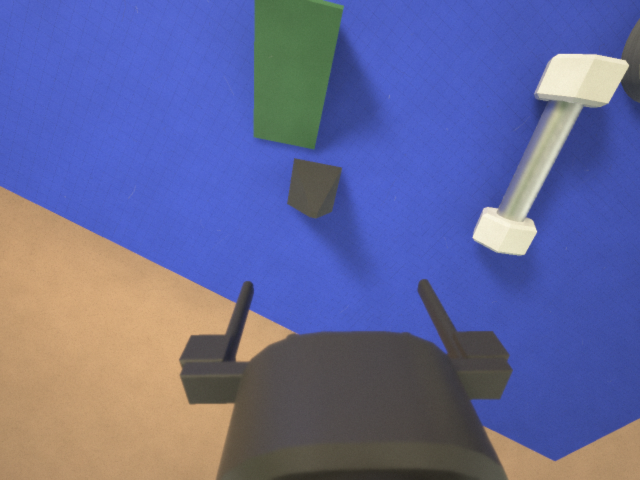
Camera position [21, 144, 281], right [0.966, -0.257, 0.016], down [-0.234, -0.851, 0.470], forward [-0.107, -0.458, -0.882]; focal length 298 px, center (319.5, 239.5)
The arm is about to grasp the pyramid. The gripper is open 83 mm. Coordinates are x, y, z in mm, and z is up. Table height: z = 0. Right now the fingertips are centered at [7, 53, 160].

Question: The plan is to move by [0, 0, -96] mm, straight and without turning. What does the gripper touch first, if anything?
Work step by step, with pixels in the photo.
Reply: Path of the gripper's tip: [336, 286] to [328, 212]
Height above the table: 160 mm to 63 mm
Nothing is in the way.
Answer: Nothing

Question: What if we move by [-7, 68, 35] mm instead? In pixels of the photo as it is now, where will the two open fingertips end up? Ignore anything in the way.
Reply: [127, 187] and [404, 185]

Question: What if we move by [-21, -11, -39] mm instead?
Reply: [240, 270] and [368, 269]

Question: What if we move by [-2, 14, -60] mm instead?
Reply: [260, 215] and [385, 214]

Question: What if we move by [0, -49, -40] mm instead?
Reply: [289, 306] and [407, 305]

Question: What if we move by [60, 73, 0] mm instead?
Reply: [336, 99] and [557, 98]

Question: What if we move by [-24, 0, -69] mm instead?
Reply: [239, 236] and [355, 235]

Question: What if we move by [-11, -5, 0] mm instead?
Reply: [238, 300] and [398, 298]

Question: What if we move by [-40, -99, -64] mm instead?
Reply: [265, 342] and [361, 341]
